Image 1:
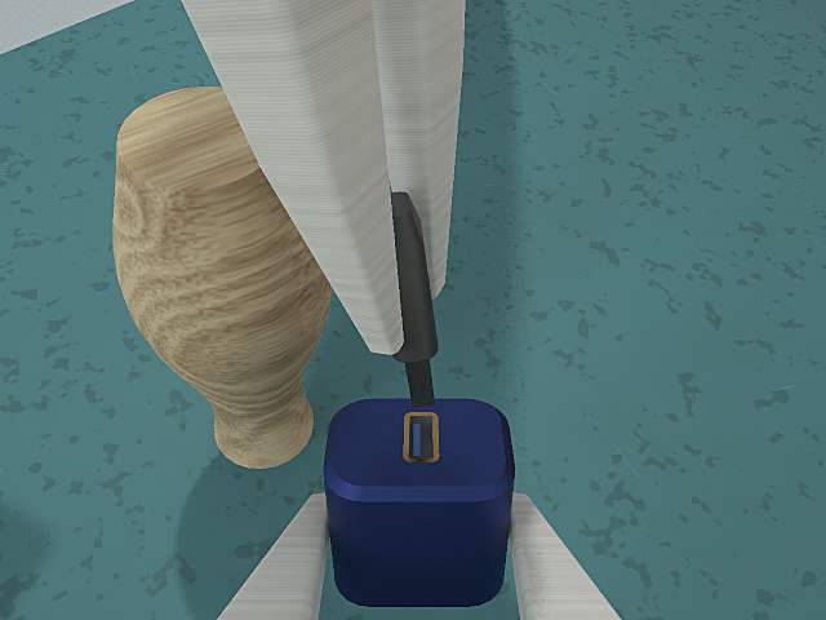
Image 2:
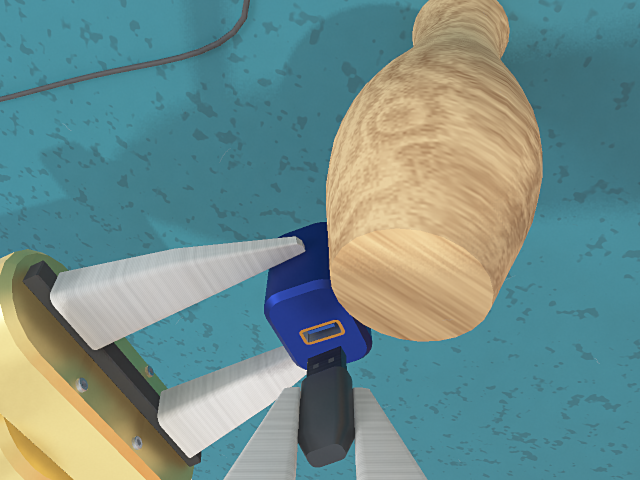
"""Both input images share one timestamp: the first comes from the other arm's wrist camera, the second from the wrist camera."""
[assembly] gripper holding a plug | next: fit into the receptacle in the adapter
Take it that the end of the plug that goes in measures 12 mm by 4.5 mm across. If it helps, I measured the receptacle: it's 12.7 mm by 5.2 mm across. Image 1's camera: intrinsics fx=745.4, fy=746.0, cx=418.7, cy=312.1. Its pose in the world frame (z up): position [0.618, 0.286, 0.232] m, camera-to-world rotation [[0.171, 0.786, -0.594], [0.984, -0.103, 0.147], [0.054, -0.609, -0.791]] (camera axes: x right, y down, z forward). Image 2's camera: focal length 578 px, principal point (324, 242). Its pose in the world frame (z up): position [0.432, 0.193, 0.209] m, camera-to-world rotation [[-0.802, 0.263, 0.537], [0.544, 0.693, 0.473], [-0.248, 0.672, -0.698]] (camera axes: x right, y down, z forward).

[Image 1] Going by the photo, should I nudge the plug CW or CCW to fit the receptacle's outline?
Nudge it 3° CW.

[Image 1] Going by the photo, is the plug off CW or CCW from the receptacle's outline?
It's off 3° CCW.

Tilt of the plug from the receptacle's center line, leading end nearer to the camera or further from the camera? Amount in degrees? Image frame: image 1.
2 degrees nearer

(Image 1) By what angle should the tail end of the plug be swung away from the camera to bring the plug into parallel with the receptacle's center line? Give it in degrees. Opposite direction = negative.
-2

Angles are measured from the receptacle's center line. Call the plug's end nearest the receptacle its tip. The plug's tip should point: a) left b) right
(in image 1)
a

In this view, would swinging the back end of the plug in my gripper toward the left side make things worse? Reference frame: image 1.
Yes

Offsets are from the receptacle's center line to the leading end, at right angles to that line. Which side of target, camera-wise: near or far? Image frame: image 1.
Far.

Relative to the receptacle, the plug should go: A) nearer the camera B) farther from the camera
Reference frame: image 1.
A

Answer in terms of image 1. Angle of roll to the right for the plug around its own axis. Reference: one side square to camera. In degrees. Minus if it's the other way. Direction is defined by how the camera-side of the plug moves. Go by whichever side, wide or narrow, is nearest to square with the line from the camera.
-2

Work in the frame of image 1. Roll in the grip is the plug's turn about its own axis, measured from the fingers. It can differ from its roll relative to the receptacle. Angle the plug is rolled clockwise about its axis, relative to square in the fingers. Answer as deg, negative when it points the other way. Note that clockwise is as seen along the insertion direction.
-26

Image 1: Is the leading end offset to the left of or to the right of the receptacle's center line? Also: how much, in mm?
0 mm
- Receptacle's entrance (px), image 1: (421, 436)
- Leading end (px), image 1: (422, 388)
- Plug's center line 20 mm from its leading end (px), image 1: (408, 305)
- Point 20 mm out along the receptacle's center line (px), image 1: (421, 362)
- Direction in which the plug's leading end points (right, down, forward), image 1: [0.13, 0.83, 0.54]
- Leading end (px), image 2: (326, 356)
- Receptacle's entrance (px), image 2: (322, 332)
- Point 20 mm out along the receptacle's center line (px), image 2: (322, 376)
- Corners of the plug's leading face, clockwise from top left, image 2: (307, 358), (340, 345), (346, 355), (313, 368)
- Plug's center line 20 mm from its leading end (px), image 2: (326, 399)
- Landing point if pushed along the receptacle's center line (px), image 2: (326, 331)
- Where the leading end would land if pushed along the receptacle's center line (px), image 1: (421, 431)

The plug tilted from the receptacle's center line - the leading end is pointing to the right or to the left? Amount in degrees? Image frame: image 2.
1 degree right
